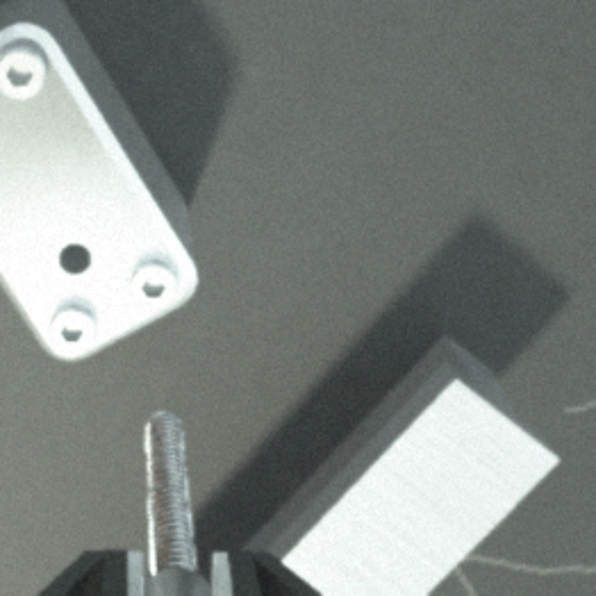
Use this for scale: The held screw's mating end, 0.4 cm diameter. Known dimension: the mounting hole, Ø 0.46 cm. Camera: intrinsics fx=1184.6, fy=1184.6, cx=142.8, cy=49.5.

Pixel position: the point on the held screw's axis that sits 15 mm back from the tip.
[170, 512]
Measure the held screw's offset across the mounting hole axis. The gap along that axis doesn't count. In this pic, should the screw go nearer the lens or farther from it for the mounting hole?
Nearer
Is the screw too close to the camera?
No.
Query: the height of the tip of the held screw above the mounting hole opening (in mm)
31.5
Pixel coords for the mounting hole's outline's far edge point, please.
[75, 275]
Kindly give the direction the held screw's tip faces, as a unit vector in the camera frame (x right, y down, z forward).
[-0.02, -0.23, 0.97]
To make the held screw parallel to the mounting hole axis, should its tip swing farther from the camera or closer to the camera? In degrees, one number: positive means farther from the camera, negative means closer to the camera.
0
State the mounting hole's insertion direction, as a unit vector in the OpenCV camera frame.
[-0.02, -0.23, 0.97]
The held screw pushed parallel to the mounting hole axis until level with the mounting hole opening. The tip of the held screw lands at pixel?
[155, 300]
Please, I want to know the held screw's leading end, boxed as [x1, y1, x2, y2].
[146, 411, 181, 442]
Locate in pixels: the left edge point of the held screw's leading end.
[146, 426]
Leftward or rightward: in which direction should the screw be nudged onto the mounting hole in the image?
Leftward
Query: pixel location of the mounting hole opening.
[75, 259]
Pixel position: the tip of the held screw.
[164, 427]
